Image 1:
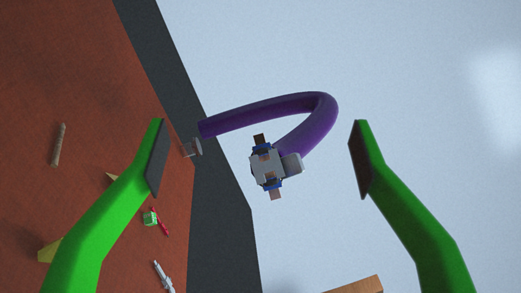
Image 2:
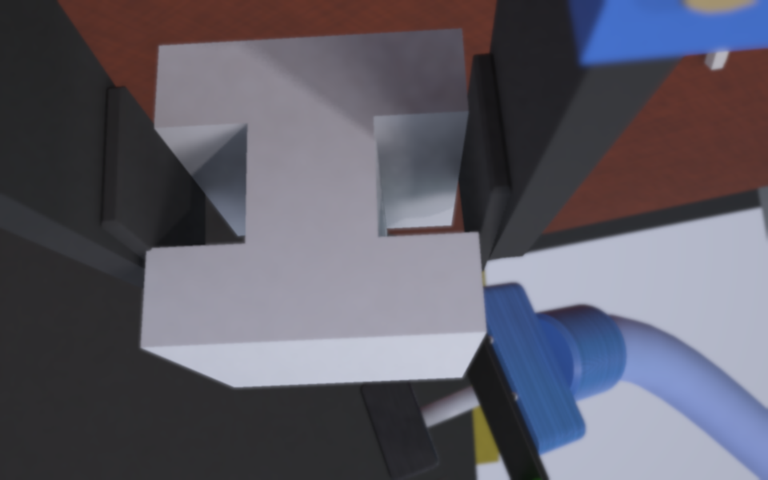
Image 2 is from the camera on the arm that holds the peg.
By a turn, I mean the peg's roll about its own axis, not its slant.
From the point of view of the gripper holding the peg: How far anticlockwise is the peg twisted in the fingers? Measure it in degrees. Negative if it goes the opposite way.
-2
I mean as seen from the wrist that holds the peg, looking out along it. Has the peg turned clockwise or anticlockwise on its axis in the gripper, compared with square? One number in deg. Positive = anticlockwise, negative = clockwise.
-2
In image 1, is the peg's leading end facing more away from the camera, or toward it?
toward
